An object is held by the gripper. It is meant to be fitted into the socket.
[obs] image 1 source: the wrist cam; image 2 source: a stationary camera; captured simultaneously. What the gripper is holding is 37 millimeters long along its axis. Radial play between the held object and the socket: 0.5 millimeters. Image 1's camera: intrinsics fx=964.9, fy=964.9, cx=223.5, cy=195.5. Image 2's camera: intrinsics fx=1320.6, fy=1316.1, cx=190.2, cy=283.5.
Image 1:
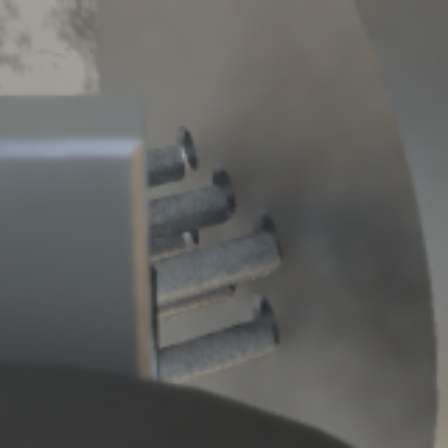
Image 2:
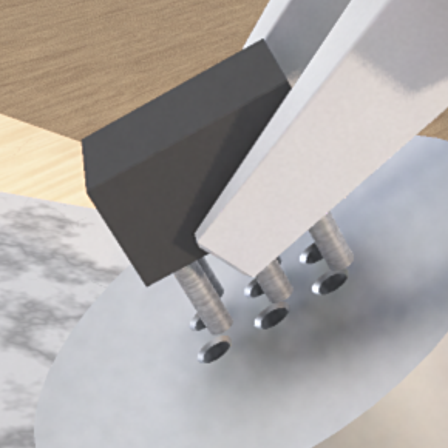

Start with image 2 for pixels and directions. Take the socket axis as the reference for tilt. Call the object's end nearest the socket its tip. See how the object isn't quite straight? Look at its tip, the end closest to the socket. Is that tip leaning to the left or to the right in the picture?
Left
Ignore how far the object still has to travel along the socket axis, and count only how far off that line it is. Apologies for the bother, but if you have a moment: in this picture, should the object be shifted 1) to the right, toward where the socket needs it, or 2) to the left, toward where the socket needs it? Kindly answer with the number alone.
2
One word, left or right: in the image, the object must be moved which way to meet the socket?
left
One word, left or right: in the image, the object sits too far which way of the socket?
right
